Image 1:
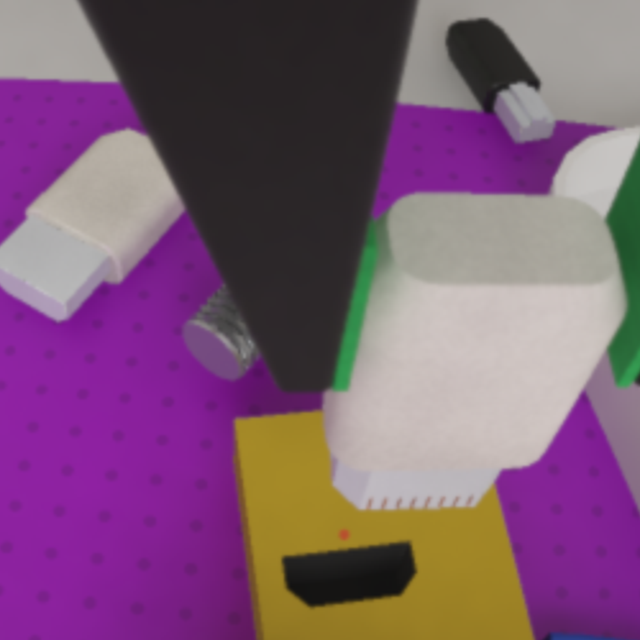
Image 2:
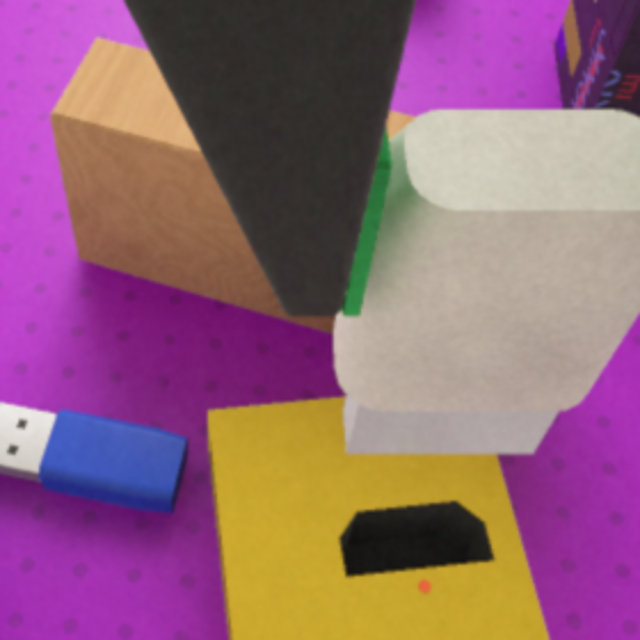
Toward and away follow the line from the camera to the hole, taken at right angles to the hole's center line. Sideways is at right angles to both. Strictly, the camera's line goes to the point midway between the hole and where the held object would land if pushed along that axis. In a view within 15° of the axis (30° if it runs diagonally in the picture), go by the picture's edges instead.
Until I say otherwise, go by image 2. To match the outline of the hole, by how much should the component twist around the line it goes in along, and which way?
Anticlockwise, 6°.

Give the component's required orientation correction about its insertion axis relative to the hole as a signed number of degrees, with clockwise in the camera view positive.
-6°

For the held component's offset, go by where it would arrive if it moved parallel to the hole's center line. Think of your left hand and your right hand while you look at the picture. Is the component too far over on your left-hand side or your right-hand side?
It's too far over on the left-hand side.

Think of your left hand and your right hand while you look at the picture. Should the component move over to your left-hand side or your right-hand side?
It should move over to the right-hand side.

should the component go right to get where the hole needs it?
yes
